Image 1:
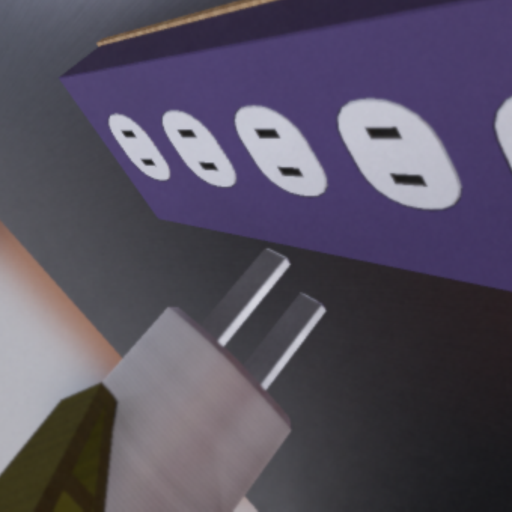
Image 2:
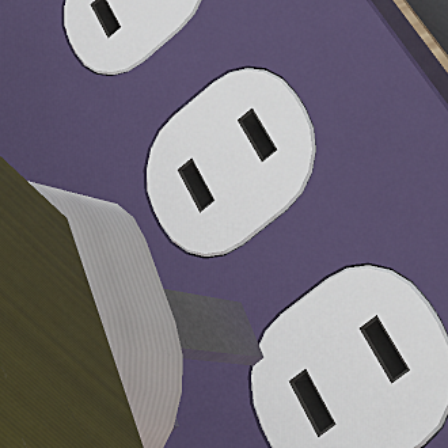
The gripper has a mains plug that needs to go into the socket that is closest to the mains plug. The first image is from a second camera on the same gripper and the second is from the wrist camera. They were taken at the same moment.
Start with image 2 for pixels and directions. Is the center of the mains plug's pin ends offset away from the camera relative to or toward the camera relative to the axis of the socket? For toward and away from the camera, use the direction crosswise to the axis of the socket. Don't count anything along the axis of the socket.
Away
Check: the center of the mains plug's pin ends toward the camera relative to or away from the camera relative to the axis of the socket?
Away
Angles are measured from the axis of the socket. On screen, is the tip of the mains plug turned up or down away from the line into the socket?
down
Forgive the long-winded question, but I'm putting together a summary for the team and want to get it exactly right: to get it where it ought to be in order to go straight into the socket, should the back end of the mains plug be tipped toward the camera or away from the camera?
Toward
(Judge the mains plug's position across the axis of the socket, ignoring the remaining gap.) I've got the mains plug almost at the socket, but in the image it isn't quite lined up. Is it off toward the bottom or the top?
top
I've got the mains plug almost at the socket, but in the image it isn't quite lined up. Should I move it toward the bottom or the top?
bottom
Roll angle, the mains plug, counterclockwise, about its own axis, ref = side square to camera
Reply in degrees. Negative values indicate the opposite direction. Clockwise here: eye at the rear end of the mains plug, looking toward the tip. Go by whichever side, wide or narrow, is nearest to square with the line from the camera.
34.9
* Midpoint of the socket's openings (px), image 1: (395, 156)
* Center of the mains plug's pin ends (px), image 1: (296, 277)
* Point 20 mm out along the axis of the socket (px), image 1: (349, 225)
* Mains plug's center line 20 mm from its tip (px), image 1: (223, 368)
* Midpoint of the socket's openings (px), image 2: (347, 375)
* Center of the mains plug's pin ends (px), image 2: (207, 368)
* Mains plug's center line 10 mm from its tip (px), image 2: (142, 362)
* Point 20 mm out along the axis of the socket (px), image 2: (280, 388)
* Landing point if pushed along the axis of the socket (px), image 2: (335, 352)
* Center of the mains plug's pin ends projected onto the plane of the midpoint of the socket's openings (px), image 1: (382, 155)
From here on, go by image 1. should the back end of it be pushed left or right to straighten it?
right
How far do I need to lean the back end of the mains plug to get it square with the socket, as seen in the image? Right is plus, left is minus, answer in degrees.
3.6°
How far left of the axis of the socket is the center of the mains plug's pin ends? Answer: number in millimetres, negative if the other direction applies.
2
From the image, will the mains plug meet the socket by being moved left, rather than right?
No
